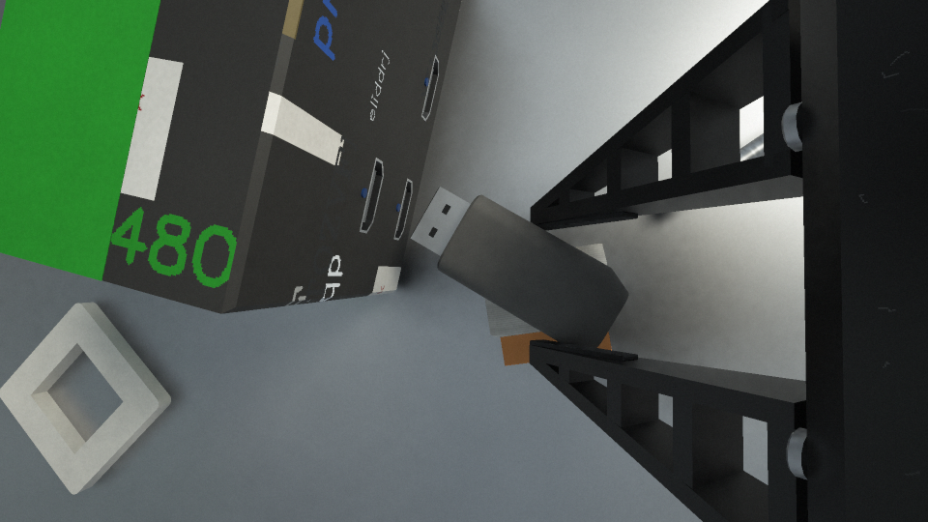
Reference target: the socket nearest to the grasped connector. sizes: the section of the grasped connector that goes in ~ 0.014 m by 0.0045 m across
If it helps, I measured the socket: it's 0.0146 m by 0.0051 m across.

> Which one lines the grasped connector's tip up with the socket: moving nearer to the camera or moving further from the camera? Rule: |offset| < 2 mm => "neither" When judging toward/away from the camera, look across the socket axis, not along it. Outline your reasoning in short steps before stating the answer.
Tip at (426, 213), socket at (404, 210)
Gap along the axis ≈ 8.0 mm
Pushed straight in, it lands at (395, 206)
Its miss has a component of 9.5 px nearer to the camera
Scale that way ≈ 1.33 px/mm
Offset = 9.5 / 1.33 = 7.1 mm
Answer: Further
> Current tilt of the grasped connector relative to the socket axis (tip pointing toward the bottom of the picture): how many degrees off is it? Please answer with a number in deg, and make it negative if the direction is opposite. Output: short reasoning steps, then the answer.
Tip at (426, 213)
30 mm back along its center line: (535, 276)
If it were straight, that would be at (550, 239)
The difference has a component of 39.0 px toward the bottom of the picture
At about 4.35 px/mm, that's 39.0 / 4.35 = 9.0 mm
Its tail end leans asin(9.0 / 30) = 17° that way, so its tip points toward the top of the picture
Answer: -17
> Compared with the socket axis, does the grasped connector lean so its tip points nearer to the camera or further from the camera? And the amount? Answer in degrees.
Nearer, 1°
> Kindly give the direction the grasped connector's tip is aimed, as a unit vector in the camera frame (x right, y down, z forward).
[-0.85, -0.50, 0.13]
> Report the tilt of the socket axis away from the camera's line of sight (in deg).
71°
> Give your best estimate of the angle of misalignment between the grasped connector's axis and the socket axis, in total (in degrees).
17°
